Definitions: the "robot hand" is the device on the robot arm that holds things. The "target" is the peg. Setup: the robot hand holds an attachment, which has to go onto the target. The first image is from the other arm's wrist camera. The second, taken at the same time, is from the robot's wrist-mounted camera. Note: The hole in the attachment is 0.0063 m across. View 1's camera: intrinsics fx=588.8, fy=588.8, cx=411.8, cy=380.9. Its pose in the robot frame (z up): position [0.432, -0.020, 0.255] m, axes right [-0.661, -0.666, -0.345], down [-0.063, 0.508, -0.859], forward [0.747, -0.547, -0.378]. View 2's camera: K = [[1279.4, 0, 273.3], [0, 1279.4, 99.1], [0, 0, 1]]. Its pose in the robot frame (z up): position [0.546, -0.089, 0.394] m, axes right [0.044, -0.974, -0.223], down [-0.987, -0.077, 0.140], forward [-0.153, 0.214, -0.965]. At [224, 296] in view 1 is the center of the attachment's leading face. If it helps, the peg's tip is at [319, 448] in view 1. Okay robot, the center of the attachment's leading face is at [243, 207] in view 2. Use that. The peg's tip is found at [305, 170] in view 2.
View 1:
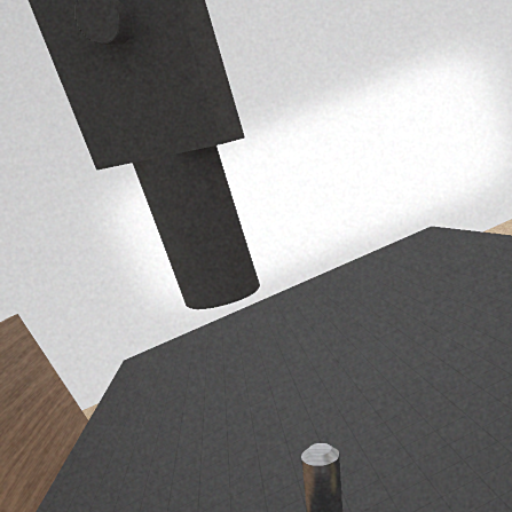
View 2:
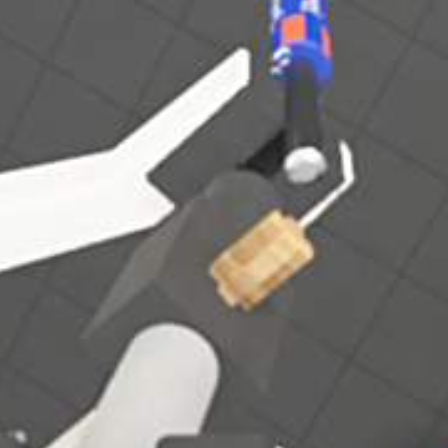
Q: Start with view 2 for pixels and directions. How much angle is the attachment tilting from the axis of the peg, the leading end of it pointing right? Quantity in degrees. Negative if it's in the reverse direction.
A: 8
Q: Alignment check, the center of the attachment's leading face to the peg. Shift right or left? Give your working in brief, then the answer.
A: Leading end at [243, 207], peg at [305, 170]
Gap along the axis ≈ 24.4 mm
Pushed straight on, it lands at [247, 123]
Its miss has a component of 58.5 px left
Scale that way ≈ 7.04 px/mm
Offset = 58.5 / 7.04 = 8.3 mm
Answer: Right
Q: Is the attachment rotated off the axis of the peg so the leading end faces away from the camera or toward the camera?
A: Away
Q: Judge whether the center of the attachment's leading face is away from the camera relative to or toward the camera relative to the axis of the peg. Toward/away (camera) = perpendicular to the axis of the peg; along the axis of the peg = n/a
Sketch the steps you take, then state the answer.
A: View 2: leading end at [243, 207], peg at [305, 170]
View 1: leading end at [224, 296], peg at [319, 448]
Let g be the gap along the axis, d the offset away from view 2's camera, and s the offset to the right in view 2
s ≈ -8.3 mm
In view 2 it looks 4.2 mm out along the axis: 0.46 g + 0.89 d + 0.04 s = 4.2
In view 1 it looks 21.5 mm out along the axis: 0.85 g - 0.42 d + 0.3 s = 21.5
Solving: g = 24.5 mm, d = -7.6 mm
Answer: Toward
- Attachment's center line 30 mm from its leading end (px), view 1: [137, 43]
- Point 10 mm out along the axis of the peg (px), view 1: [315, 390]
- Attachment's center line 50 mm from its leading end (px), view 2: [148, 420]
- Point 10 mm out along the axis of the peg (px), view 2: [307, 204]
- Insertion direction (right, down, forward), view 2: [0.00, -0.41, 0.91]
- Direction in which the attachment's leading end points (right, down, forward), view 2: [0.14, -0.29, 0.95]
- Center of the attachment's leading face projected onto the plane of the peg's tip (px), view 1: [246, 451]
